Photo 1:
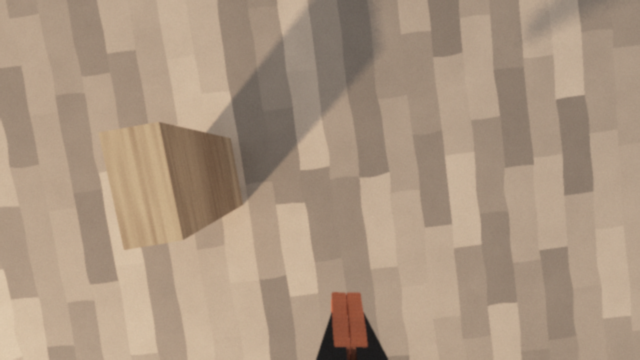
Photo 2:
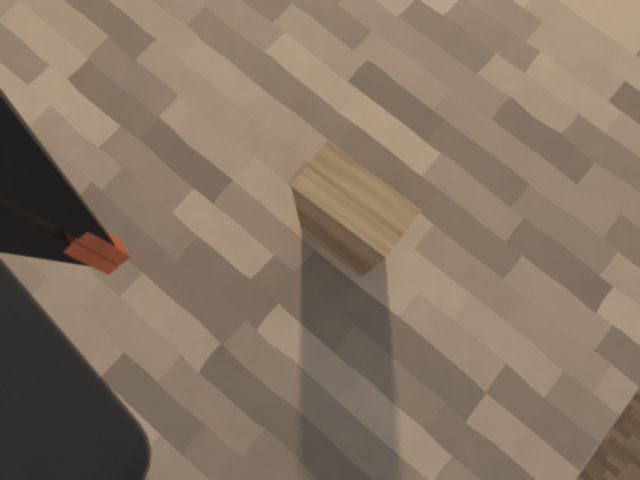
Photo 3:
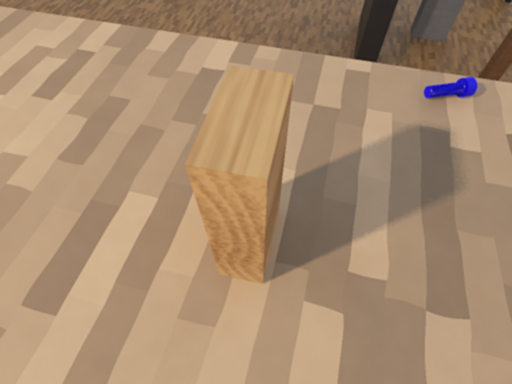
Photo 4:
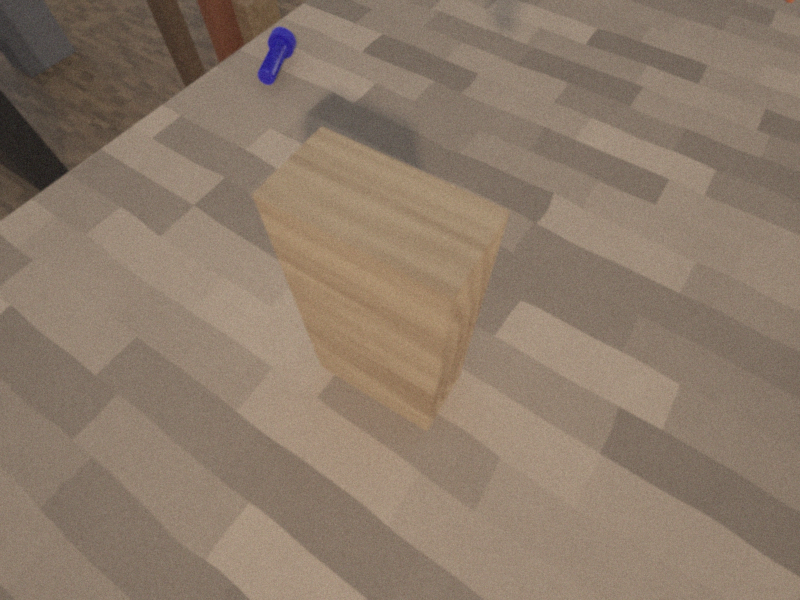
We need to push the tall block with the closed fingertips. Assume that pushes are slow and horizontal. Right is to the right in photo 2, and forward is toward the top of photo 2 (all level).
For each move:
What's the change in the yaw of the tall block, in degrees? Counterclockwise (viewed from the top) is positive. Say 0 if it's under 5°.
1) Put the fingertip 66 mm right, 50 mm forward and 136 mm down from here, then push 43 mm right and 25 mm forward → -19
